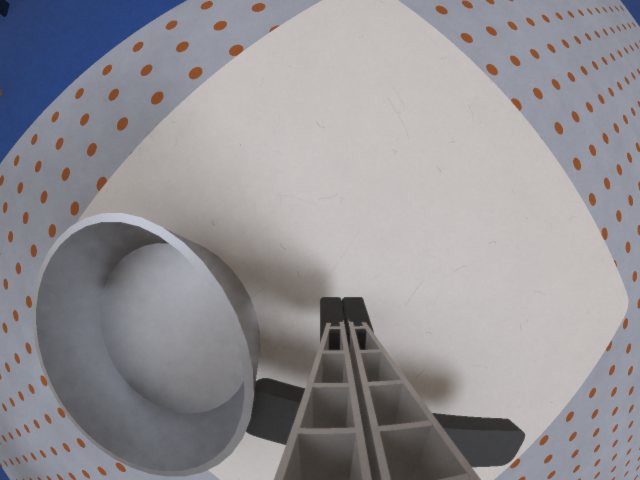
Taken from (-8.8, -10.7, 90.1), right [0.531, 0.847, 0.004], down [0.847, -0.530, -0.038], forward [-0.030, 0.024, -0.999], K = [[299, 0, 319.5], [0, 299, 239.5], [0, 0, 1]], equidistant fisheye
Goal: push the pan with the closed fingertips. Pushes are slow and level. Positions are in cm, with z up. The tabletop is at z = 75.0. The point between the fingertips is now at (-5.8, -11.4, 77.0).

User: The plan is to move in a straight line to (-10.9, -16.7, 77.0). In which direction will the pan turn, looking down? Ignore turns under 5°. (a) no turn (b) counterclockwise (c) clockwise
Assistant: b

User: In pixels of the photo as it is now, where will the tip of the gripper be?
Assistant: (187, 280)

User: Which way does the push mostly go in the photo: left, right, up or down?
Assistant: left

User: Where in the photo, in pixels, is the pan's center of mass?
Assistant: (169, 349)
